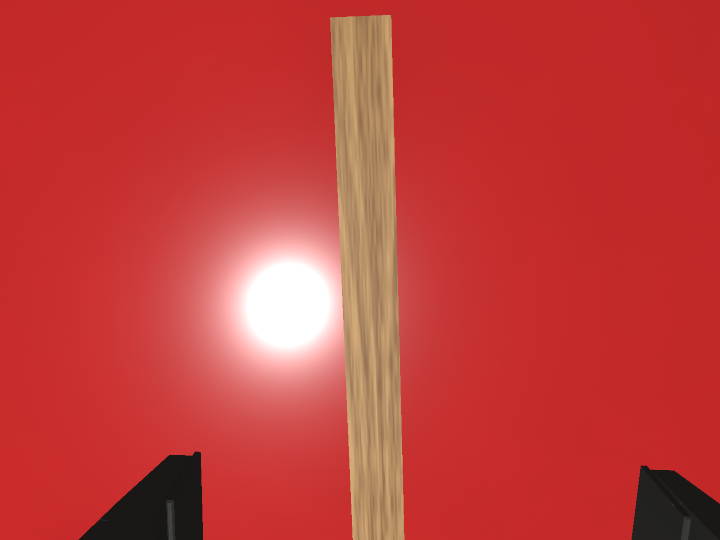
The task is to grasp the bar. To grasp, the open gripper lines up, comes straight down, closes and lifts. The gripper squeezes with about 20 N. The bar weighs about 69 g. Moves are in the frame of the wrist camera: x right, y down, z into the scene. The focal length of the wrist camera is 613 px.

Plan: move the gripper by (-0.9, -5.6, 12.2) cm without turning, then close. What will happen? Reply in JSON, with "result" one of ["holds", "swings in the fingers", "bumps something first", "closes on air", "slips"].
{"result": "closes on air"}

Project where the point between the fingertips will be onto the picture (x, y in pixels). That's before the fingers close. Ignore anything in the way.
(363, 230)
